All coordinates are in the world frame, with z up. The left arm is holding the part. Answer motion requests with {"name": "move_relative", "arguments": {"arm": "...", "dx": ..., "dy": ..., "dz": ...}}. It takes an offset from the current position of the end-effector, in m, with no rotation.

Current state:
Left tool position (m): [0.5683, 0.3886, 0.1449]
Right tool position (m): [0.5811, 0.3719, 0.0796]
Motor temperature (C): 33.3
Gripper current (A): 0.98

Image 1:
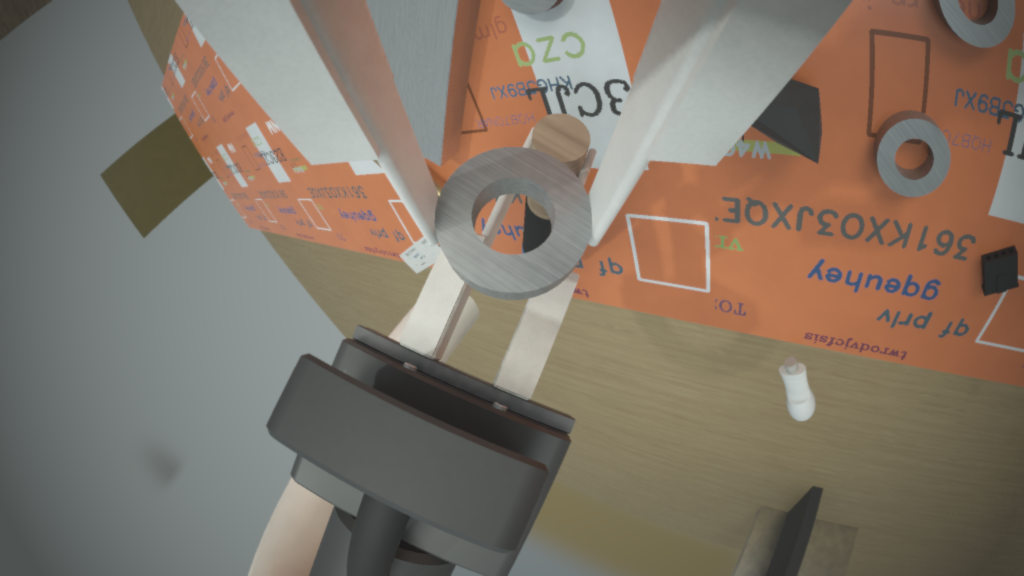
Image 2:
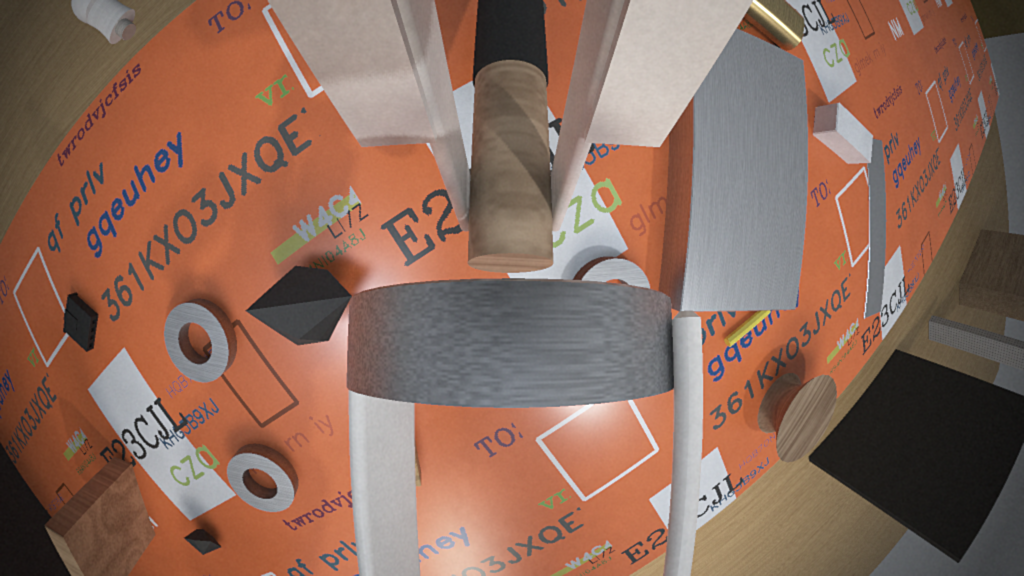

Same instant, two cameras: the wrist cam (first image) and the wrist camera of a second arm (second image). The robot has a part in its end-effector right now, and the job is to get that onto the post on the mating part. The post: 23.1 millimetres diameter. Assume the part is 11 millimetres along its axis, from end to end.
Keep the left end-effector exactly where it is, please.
{"name": "move_relative", "arguments": {"arm": "left", "dx": 0.0000, "dy": 0.0000, "dz": 0.0000}}
